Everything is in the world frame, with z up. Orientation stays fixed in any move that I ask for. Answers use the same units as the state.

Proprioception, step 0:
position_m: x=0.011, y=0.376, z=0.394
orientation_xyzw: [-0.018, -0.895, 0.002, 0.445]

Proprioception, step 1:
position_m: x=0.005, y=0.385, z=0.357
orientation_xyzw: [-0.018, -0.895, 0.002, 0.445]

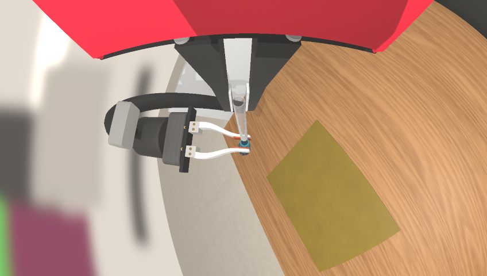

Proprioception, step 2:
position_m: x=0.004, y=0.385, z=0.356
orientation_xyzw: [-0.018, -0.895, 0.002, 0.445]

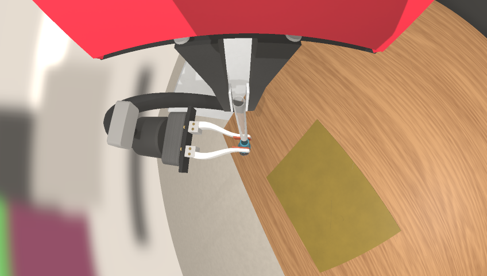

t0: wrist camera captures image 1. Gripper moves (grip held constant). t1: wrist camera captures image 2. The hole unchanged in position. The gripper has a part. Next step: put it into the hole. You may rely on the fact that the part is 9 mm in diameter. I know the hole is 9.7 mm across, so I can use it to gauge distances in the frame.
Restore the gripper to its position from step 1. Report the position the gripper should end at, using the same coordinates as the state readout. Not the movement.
x=0.005, y=0.385, z=0.357
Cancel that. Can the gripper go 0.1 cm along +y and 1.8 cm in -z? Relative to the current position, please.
x=0.000, y=0.001, z=-0.018
